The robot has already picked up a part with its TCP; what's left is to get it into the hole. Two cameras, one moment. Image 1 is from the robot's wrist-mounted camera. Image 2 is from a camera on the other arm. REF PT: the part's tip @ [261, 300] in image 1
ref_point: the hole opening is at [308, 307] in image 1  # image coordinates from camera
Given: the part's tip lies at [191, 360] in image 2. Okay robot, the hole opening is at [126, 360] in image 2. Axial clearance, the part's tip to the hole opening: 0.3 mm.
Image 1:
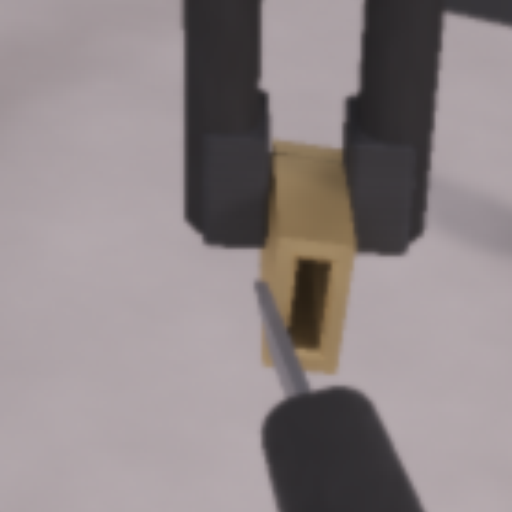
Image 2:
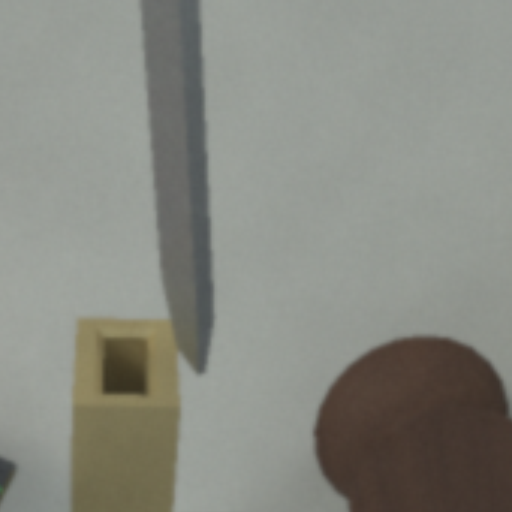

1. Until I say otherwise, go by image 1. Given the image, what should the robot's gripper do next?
Swing the part's tail end 8° to the left and 3° further from the camera, pivoting on its leading end. Turn it 19° clockwise, as seen from its tail end. Shift the part 7.3 mm to the right and 1.6 mm further from the camera. Then push it straight in.

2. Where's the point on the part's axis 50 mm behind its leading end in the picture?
[316, 440]

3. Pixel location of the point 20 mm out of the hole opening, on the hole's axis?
[313, 365]

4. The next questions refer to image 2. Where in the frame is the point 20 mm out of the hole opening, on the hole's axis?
[133, 187]

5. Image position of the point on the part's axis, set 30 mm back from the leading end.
[174, 97]

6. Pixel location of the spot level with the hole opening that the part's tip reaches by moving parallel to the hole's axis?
[190, 362]

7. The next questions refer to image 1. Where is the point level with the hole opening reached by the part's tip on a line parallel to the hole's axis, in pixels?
[261, 299]
